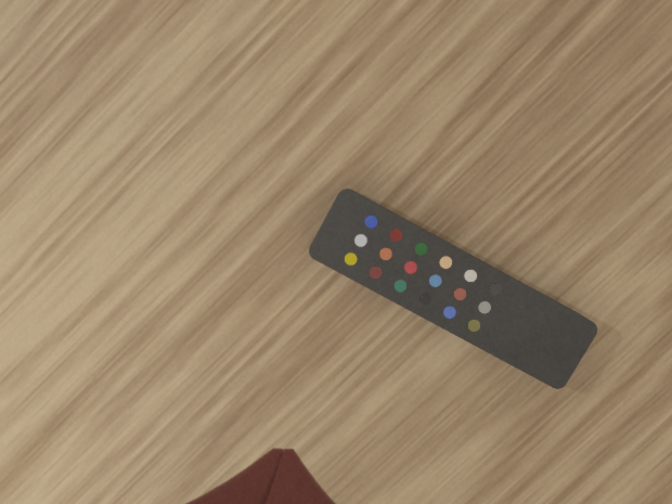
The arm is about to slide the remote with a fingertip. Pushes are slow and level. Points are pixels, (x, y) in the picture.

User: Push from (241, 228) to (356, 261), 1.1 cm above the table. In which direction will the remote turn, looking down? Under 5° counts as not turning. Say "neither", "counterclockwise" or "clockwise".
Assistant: neither
